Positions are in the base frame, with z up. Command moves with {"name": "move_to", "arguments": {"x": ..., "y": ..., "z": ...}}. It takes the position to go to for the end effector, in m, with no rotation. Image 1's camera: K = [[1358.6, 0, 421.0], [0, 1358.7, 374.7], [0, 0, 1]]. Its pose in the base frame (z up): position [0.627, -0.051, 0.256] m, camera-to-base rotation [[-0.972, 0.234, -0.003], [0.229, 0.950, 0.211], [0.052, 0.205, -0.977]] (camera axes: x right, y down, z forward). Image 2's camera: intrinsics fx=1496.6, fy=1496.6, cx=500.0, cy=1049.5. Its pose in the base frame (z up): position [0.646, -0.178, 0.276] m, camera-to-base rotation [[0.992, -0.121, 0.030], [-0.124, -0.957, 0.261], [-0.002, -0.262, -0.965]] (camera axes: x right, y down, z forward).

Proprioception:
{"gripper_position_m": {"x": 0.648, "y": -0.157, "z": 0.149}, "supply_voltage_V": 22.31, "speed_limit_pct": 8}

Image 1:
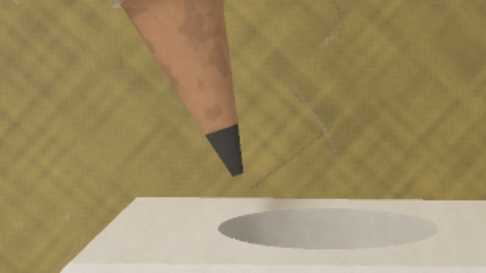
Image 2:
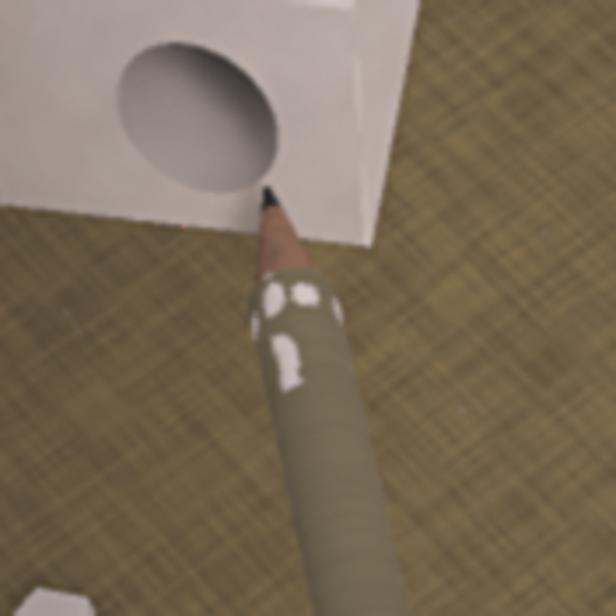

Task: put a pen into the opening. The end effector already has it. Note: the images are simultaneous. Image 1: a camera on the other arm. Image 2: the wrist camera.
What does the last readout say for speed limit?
8%
